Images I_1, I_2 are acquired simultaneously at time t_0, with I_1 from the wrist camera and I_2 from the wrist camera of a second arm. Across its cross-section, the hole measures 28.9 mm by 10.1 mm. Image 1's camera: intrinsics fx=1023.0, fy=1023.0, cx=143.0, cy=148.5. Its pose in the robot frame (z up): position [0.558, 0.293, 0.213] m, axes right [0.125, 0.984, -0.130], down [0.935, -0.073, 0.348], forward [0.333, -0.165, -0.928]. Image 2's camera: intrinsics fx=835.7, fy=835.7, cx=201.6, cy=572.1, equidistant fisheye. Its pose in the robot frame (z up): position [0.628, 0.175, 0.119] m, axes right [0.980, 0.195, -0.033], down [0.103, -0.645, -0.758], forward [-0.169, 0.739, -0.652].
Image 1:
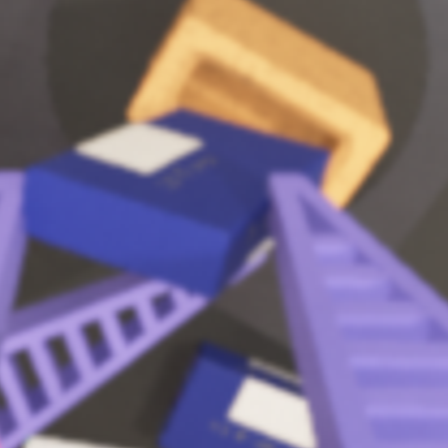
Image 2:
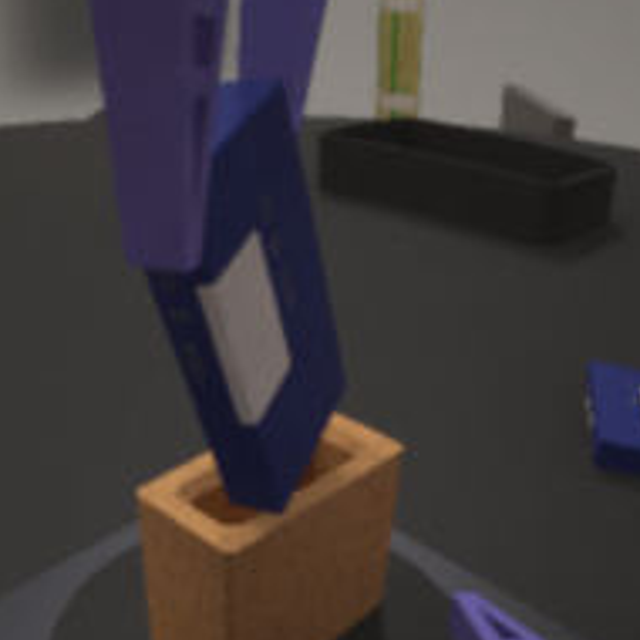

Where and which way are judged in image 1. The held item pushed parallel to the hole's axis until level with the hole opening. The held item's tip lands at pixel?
[248, 140]
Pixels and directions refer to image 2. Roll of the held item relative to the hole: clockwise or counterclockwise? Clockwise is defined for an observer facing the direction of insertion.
counterclockwise
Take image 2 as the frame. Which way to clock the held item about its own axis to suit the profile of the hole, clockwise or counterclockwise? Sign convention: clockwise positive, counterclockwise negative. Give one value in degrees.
19.6
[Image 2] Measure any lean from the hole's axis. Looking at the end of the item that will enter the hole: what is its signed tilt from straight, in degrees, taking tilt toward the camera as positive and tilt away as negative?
-13.9°
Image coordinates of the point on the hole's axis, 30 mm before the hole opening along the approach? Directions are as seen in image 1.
[251, 194]
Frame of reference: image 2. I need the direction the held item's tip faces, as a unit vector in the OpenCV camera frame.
[0.25, 0.57, 0.78]
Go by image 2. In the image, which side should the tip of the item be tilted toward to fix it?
Left
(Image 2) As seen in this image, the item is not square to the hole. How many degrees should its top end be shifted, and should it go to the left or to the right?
11.6 degrees, to the right
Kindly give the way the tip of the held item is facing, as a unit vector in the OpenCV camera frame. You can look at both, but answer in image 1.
[0.40, -0.18, 0.90]
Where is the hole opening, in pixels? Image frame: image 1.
[256, 126]
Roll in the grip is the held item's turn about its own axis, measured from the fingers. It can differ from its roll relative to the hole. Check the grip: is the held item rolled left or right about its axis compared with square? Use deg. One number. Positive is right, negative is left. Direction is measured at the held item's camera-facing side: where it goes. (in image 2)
-11.7
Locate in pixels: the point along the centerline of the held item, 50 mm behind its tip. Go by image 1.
[122, 228]
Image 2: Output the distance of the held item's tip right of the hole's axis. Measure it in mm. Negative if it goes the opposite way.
2.2
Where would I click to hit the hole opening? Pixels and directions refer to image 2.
[275, 467]
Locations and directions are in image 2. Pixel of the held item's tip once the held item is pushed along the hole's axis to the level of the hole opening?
[289, 475]
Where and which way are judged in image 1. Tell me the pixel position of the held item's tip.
[246, 152]
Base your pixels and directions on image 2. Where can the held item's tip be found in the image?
[290, 442]
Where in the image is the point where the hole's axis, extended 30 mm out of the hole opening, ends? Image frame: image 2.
[278, 287]
